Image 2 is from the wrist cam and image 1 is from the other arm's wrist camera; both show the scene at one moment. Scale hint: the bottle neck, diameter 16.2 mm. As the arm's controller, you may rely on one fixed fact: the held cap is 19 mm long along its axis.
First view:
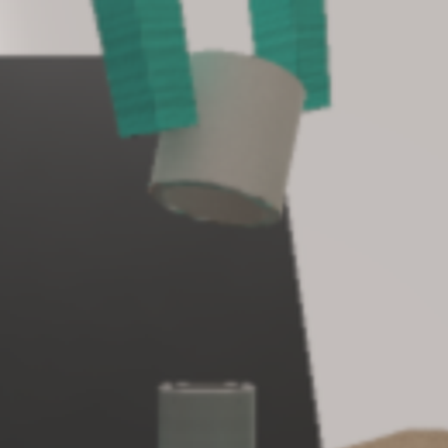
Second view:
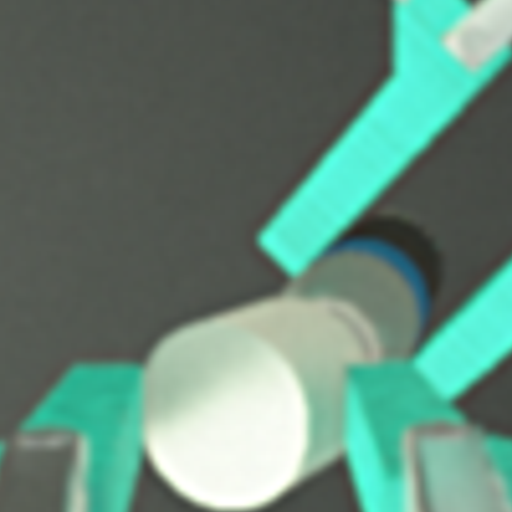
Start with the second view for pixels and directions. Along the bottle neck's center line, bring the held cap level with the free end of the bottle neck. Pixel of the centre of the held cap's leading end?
(326, 339)
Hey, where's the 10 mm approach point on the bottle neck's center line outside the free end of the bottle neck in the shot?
(314, 368)
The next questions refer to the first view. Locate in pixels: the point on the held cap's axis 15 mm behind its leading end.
(233, 110)
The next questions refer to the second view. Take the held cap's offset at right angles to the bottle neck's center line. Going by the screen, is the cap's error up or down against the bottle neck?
The error is up on the screen.
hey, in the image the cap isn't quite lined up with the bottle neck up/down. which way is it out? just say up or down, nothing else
up
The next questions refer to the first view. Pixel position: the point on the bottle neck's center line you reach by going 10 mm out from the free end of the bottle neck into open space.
(206, 325)
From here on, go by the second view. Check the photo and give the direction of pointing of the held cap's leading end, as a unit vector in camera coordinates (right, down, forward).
[0.45, -0.21, 0.87]
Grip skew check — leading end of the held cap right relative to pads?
Yes
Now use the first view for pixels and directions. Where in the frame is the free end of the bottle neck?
(206, 386)
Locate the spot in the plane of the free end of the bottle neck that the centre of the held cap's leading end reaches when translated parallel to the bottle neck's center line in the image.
(214, 387)
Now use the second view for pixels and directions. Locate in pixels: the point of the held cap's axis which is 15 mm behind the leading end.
(237, 408)
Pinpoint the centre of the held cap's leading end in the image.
(293, 382)
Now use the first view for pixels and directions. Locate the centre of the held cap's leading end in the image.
(214, 205)
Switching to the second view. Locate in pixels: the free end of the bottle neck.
(324, 354)
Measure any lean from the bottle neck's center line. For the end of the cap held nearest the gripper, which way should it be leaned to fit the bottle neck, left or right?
right
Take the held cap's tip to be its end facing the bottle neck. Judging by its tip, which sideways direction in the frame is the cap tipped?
Right
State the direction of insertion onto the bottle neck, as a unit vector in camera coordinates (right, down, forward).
[0.19, -0.23, 0.95]
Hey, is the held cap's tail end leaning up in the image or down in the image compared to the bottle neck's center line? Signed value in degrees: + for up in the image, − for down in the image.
0.0
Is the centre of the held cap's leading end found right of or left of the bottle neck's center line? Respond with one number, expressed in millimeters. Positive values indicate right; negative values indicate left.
0.2
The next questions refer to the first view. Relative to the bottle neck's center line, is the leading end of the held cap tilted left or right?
Left
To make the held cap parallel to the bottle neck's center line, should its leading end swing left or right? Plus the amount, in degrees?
Right, 11.3°
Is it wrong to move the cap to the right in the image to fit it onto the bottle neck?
Yes
